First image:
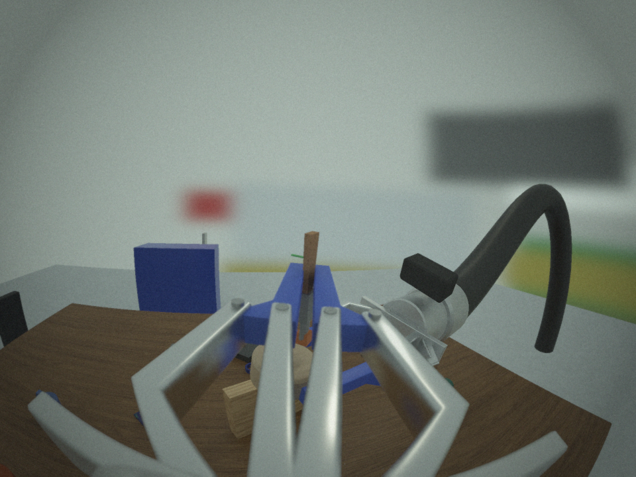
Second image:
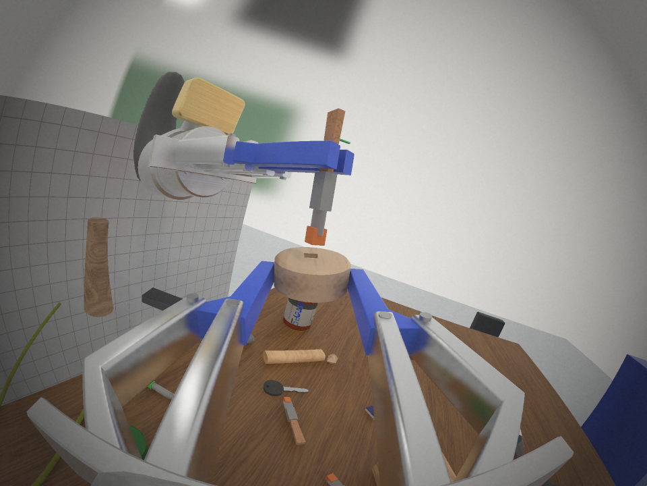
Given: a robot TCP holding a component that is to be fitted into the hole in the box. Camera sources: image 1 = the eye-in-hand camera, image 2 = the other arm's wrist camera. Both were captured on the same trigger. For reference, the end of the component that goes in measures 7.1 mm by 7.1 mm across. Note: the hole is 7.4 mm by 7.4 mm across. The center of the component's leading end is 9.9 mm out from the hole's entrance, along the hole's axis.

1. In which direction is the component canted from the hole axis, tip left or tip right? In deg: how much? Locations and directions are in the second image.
Left, 4°
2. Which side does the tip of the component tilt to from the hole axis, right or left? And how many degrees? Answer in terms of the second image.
Left, 4°
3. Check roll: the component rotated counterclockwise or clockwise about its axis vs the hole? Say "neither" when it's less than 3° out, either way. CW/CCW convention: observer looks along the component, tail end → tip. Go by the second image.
Counterclockwise
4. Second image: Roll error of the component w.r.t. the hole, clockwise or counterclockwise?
Counterclockwise
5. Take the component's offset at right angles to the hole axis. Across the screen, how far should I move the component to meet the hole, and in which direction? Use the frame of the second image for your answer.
1.2 mm to the left
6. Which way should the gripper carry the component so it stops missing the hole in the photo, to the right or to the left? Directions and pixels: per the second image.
It should carry it to the left.
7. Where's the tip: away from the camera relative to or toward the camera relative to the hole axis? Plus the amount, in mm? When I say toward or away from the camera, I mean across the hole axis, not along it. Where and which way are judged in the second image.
Toward, 12.3 mm
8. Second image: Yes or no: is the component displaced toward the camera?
Yes
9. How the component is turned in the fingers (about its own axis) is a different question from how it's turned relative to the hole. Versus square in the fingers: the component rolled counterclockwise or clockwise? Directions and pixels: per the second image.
Clockwise
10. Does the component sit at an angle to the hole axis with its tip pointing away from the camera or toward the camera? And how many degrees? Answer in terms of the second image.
Toward, 7°
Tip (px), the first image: (303, 342)
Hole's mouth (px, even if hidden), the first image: (283, 360)
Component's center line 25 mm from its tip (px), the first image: (306, 305)
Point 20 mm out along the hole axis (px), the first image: (289, 333)
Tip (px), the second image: (314, 243)
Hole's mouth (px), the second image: (311, 255)
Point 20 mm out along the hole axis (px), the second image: (314, 218)
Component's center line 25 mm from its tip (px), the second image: (322, 191)
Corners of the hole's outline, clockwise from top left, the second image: (304, 253), (317, 253), (318, 258), (304, 257)
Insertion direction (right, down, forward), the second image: [-0.09, 0.96, 0.26]
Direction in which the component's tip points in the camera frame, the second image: [-0.16, 0.98, 0.14]
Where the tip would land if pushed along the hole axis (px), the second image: (312, 263)
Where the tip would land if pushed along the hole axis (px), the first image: (300, 354)
